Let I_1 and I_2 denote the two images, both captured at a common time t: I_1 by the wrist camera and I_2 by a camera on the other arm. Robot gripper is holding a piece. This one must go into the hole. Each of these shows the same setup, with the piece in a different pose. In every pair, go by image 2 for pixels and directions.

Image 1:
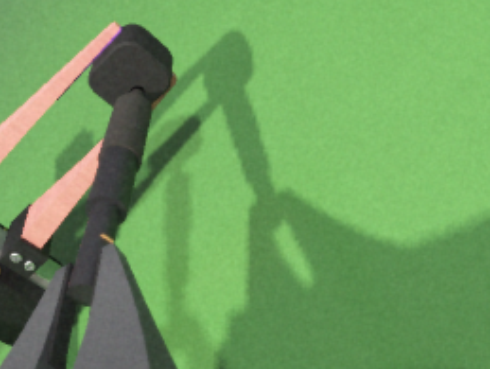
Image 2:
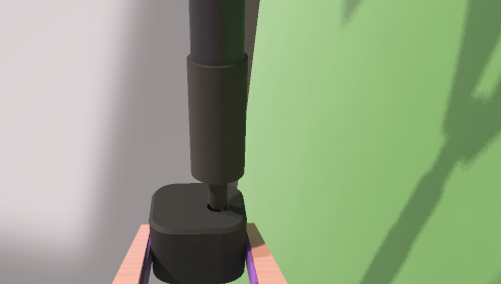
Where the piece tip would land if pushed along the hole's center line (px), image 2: (217, 206)
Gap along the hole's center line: 0.3 mm

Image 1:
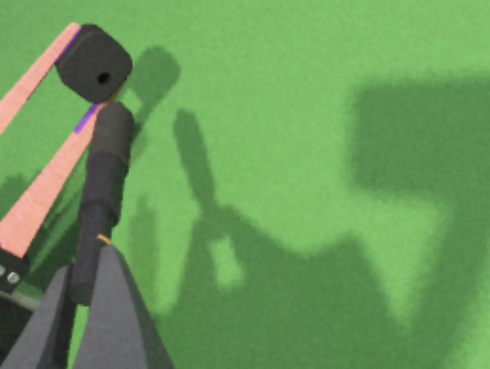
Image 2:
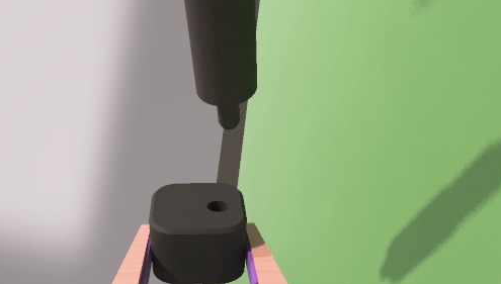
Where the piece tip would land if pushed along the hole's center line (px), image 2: (227, 209)
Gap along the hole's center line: 26.1 mm

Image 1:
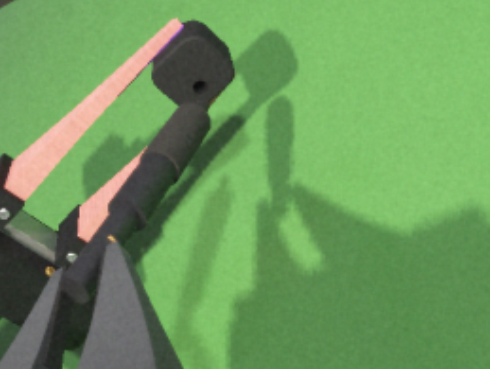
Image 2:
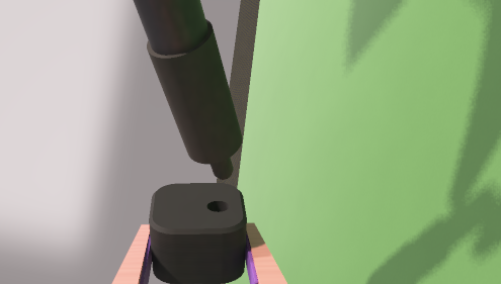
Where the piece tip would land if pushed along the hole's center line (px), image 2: (224, 208)
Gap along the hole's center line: 11.1 mm

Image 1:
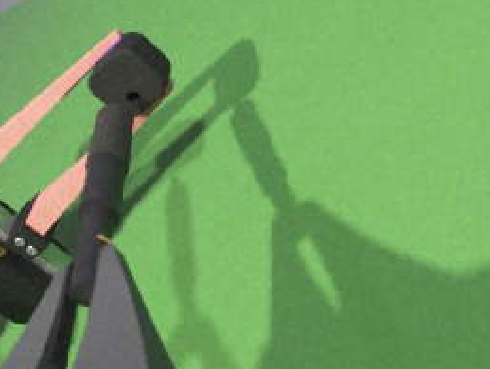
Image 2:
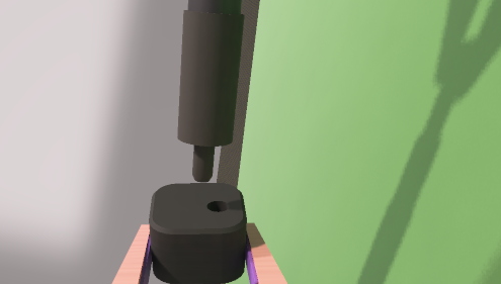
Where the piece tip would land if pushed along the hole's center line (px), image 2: (202, 209)
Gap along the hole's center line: 9.7 mm
